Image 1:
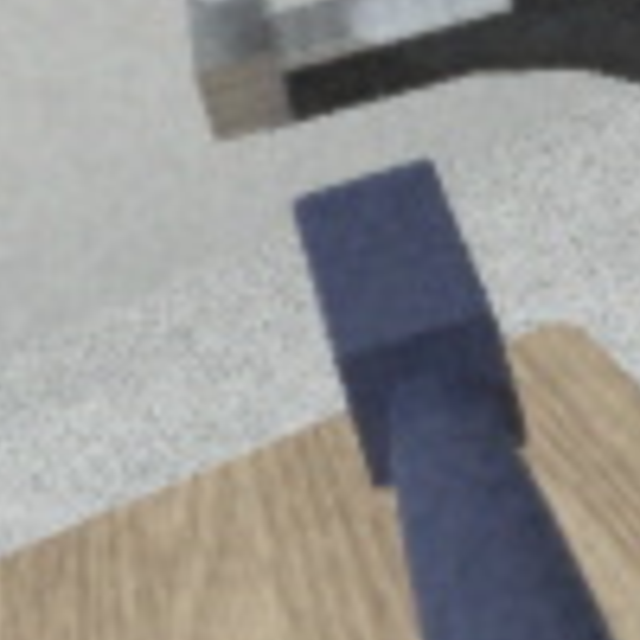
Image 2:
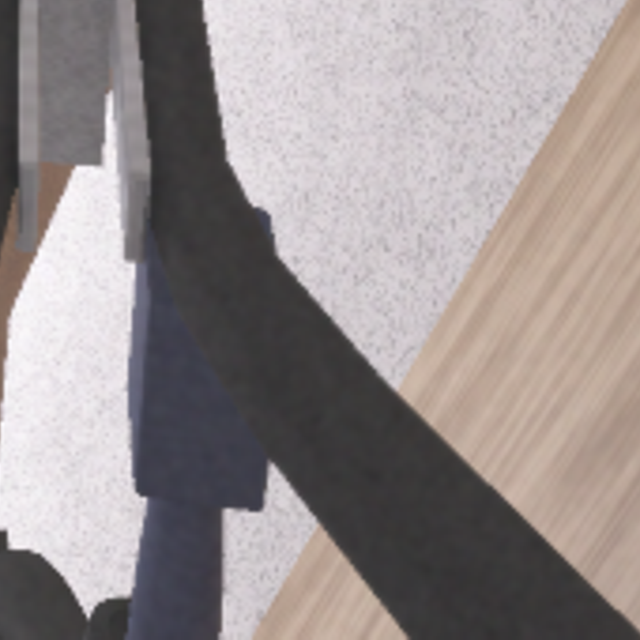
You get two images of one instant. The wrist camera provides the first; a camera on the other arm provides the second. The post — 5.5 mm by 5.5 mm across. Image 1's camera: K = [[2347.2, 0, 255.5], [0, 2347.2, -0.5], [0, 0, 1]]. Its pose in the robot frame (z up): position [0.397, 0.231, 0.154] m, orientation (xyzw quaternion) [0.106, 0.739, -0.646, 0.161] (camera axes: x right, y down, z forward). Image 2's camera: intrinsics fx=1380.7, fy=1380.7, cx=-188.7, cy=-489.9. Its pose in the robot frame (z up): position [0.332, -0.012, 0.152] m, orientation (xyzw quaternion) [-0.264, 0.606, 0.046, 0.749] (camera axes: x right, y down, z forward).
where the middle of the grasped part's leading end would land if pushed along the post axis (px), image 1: [370, 209]
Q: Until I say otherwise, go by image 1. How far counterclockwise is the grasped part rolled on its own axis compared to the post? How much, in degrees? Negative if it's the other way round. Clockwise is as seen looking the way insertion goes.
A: 0
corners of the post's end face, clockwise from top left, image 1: [193, 73], [273, 52], [293, 122], [215, 143]
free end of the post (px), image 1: [244, 98]
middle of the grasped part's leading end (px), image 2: [211, 251]
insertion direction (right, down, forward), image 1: [-0.07, -0.41, 0.91]
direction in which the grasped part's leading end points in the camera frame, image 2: [-0.02, -0.94, -0.34]
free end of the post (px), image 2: [66, 135]
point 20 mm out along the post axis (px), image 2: [57, 309]
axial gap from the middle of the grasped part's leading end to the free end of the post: 3.8 mm
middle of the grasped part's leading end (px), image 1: [377, 237]
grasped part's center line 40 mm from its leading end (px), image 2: [176, 603]
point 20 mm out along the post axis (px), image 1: [265, 247]
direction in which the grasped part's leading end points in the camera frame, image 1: [-0.12, -0.39, 0.91]
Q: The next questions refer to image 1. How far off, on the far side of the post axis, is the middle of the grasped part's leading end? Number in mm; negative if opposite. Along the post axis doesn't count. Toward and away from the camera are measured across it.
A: +10.3
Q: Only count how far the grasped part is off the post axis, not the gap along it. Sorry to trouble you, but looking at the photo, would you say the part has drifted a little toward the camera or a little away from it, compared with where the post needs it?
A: away
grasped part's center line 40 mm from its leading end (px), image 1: [504, 608]
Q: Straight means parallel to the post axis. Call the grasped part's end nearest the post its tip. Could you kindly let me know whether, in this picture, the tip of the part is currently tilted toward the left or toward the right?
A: The tip is tilted toward the left.
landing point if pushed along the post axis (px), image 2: [215, 214]
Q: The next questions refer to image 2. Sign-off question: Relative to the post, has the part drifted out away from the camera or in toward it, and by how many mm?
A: In toward the camera, 4.7 mm
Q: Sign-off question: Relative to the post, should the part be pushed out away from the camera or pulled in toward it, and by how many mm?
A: Out away from the camera, 4.7 mm
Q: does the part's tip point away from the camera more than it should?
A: yes
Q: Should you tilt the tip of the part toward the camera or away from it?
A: toward
